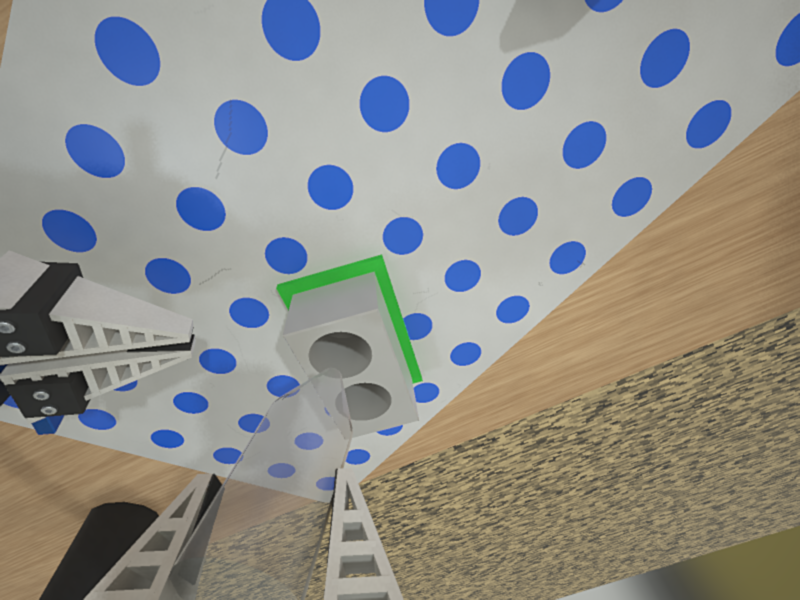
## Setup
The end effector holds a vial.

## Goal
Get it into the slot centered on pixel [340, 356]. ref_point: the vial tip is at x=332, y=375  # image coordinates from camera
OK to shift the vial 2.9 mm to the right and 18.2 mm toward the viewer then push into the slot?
No. That move goes the wrong way. Swing the vial's back end 14° to the right and 5° away from the viewer, pivoting on its tip. Shift the vial 2.9 mm to the right and 18.2 mm away from the viewer. Then slide it straight in.
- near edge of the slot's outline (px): x=342, y=331
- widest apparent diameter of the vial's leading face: 18 px
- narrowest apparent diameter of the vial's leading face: 14 px
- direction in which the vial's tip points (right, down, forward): [0.12, -0.45, 0.89]
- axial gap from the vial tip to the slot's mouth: 29.6 mm
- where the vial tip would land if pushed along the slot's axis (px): x=335, y=325
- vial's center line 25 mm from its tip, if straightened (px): x=328, y=435
